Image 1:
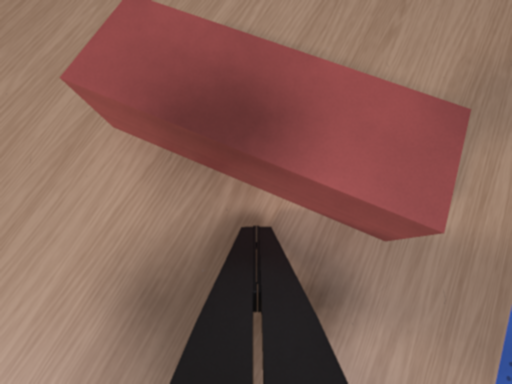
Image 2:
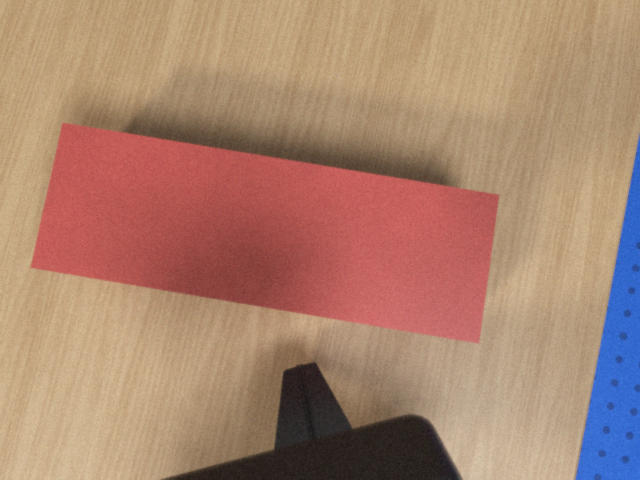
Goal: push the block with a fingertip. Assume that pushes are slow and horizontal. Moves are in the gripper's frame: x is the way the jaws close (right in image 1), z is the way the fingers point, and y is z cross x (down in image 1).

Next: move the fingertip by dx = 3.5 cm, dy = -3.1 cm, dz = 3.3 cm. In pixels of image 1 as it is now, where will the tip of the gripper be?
(319, 149)

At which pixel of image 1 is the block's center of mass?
(259, 119)

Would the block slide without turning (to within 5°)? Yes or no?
No
